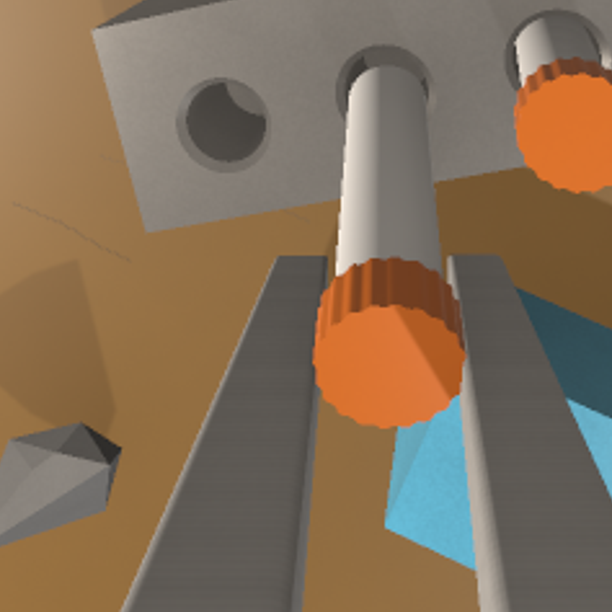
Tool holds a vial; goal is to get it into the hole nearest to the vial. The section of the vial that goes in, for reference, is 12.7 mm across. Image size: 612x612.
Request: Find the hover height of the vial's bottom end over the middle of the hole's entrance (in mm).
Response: 2.2 mm
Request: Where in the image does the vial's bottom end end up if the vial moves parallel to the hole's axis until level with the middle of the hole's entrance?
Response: (388, 92)
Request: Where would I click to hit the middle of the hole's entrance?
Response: (385, 94)
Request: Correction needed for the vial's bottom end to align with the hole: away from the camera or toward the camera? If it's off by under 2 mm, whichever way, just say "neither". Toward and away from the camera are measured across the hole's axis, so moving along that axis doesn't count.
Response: neither
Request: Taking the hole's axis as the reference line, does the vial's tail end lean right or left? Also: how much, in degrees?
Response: Right, 9.4 degrees
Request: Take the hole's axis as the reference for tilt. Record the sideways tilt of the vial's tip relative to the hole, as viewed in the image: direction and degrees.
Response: Left, 9.4°
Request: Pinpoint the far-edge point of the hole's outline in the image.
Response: (372, 132)
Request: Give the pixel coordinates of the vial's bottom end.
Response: (387, 97)
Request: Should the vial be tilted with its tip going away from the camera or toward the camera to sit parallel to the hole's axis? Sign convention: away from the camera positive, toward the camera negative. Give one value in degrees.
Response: +7.5
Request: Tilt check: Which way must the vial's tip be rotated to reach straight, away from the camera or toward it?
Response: The tip must be rotated 7.5° away from the camera.
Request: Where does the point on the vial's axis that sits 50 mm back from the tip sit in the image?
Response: (389, 335)
